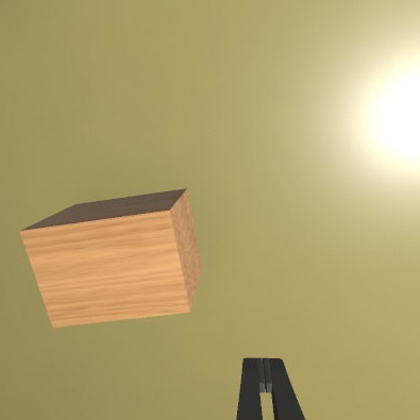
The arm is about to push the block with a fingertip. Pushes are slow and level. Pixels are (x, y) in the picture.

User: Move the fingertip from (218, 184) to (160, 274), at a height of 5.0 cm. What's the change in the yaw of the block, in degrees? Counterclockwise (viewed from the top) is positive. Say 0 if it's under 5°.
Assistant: -16
